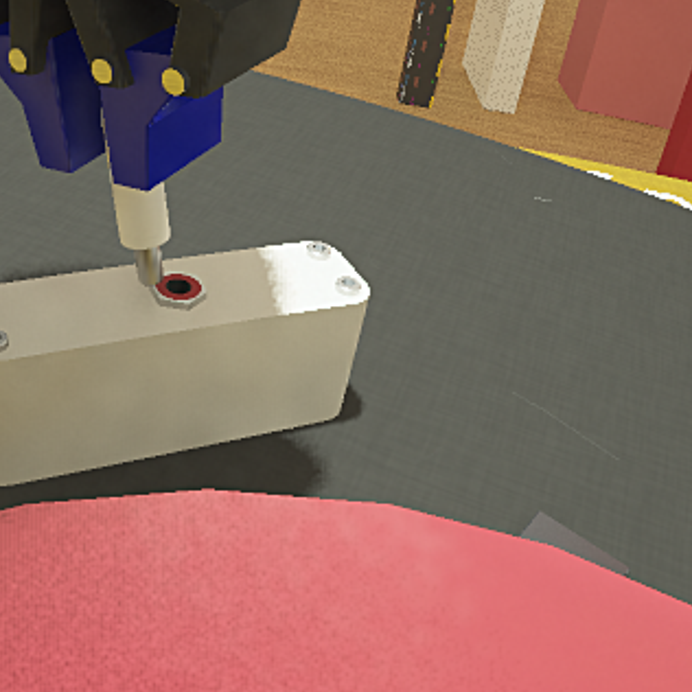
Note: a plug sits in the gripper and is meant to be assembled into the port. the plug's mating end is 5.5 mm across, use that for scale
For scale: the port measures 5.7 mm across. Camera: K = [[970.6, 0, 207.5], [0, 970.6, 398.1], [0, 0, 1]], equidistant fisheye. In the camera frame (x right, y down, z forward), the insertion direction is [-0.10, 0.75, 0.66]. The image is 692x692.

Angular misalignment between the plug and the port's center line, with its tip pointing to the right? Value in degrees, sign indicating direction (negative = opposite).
+11

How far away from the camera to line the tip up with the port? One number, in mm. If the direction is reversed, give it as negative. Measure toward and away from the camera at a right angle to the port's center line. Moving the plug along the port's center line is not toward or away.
+1

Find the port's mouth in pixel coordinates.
[178, 286]

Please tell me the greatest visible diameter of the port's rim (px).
27

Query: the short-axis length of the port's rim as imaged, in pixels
15

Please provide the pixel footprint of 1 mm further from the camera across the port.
2.6

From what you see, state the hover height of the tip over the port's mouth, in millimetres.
2

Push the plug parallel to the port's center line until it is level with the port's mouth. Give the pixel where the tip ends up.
[151, 287]
